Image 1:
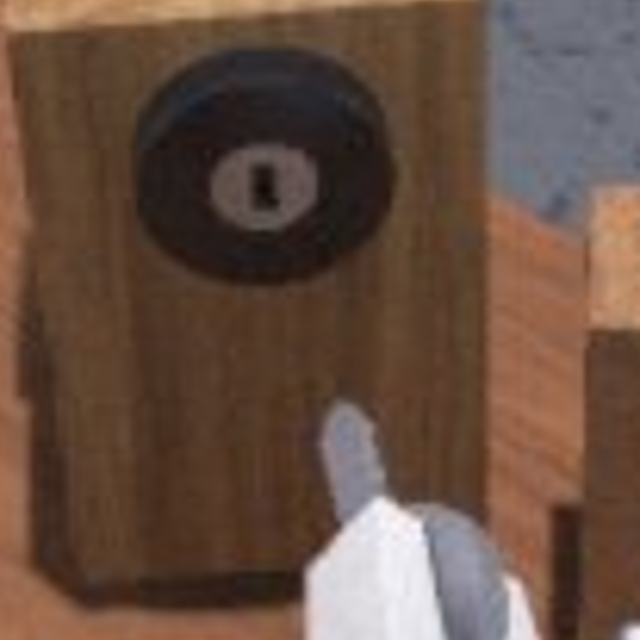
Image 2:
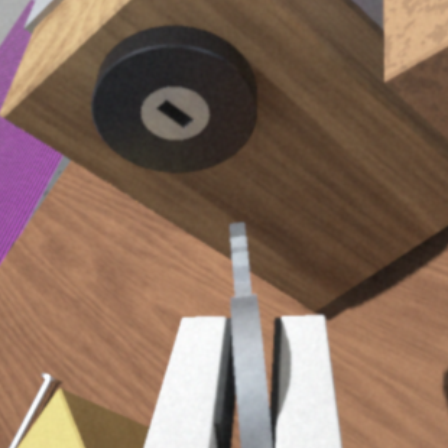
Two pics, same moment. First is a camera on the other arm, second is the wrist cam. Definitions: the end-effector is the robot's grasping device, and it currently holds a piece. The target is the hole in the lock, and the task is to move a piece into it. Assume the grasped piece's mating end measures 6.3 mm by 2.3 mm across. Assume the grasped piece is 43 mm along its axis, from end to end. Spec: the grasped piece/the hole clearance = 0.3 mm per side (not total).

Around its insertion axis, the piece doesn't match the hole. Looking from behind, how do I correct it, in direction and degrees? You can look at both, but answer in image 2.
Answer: Counter-clockwise by 42°
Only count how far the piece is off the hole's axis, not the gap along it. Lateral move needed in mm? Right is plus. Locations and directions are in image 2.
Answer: -11.3 mm
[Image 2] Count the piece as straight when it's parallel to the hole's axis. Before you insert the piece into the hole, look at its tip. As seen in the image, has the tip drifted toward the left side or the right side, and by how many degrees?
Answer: The left side, 3 degrees
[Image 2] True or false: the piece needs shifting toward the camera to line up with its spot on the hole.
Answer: True
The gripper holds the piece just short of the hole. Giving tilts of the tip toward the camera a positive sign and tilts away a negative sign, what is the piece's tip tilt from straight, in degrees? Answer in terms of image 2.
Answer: -4°
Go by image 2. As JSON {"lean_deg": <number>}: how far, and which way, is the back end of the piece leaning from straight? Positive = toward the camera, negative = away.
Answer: {"lean_deg": 4}
